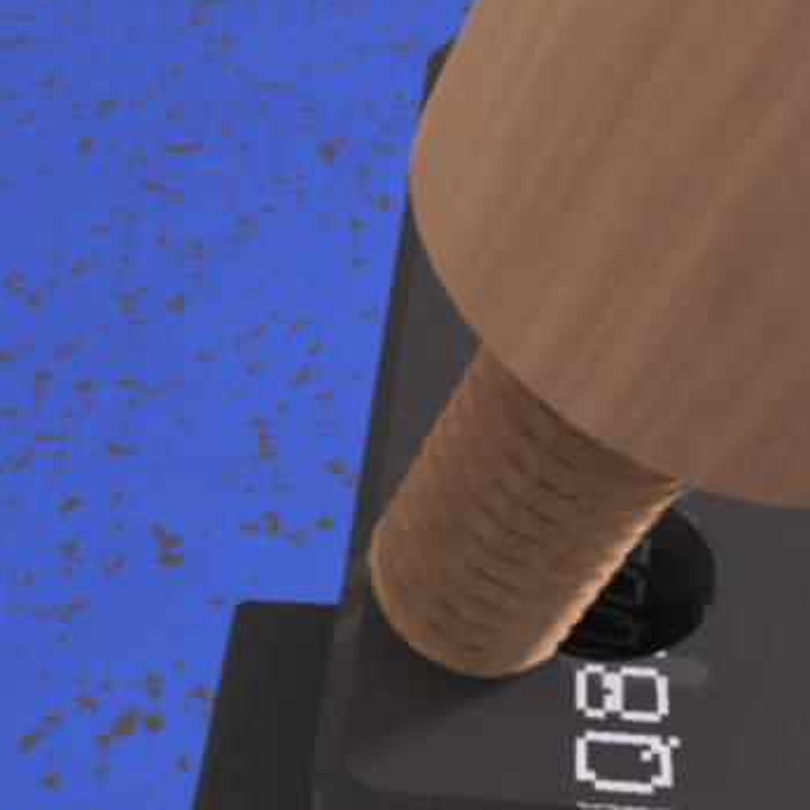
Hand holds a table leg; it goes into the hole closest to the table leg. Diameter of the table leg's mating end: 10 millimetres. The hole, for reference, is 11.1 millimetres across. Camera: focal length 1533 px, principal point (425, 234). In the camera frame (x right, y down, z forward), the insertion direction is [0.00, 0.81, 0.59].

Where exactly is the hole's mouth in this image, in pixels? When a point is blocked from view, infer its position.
(598, 566)
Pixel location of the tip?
(467, 581)
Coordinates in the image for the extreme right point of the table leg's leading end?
(565, 611)
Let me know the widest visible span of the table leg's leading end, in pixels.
214
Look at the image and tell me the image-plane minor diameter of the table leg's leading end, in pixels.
168
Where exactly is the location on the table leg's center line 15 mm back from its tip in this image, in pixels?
(604, 382)
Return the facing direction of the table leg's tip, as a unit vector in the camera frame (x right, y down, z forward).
[-0.33, 0.67, 0.67]
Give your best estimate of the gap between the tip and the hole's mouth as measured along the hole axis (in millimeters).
1.7
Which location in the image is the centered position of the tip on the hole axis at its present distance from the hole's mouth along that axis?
(600, 540)
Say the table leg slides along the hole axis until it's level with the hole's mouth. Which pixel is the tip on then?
(466, 607)
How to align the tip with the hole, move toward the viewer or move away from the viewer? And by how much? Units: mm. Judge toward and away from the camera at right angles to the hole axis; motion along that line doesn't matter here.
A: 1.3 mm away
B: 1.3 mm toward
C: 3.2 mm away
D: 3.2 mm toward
C
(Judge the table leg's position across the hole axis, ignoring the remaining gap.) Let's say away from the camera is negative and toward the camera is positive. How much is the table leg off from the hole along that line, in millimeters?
+3.2 mm
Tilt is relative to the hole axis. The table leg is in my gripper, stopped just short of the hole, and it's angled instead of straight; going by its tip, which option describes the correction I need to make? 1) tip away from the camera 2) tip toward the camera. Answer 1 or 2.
2
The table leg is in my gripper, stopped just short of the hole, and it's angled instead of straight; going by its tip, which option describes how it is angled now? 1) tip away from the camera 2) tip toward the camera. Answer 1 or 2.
1
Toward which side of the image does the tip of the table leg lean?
Left
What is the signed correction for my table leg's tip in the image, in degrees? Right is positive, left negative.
20°
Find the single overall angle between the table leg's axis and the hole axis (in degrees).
21
